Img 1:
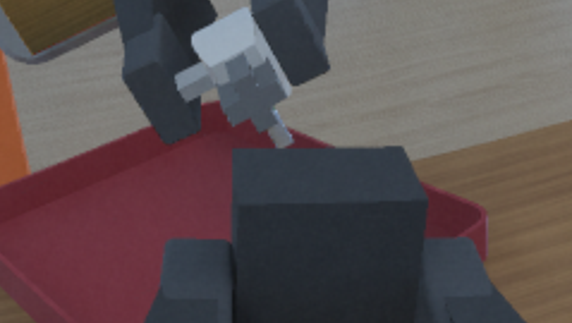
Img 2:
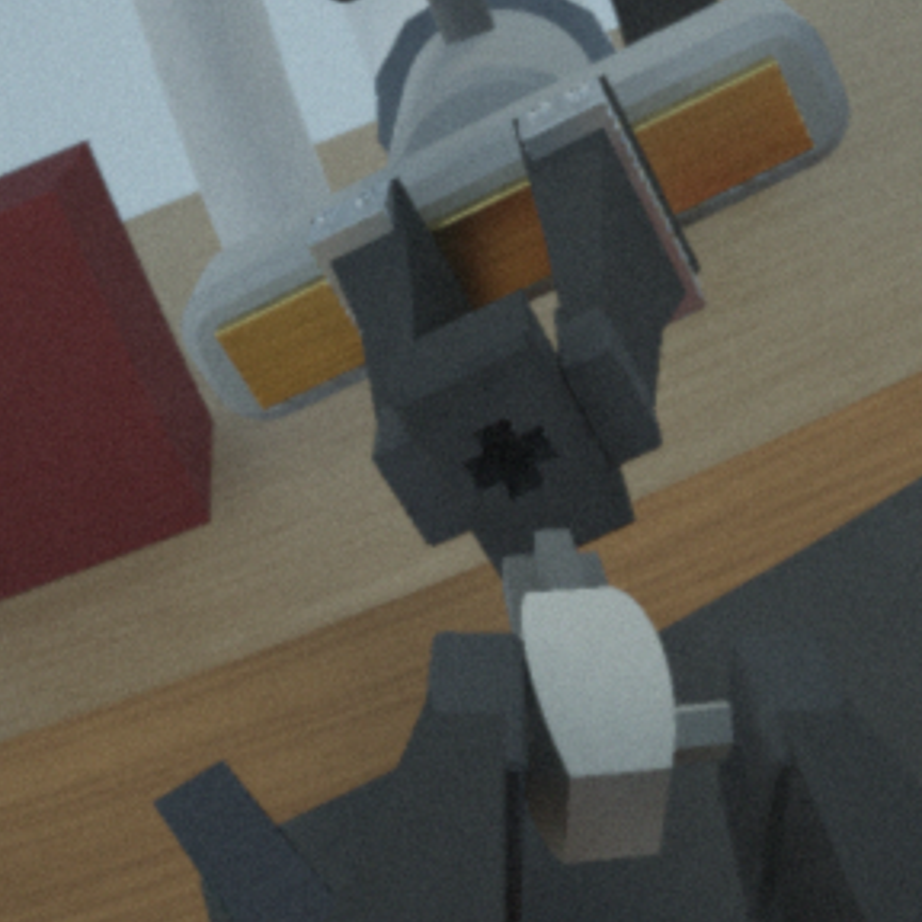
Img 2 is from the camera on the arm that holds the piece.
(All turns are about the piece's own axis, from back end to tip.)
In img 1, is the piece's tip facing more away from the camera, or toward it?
Toward
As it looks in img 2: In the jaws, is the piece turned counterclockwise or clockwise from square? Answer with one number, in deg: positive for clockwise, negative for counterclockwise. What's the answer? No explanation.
+0.4
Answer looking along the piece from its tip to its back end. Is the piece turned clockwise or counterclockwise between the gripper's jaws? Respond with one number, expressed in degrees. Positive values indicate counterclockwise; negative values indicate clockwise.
+0.4
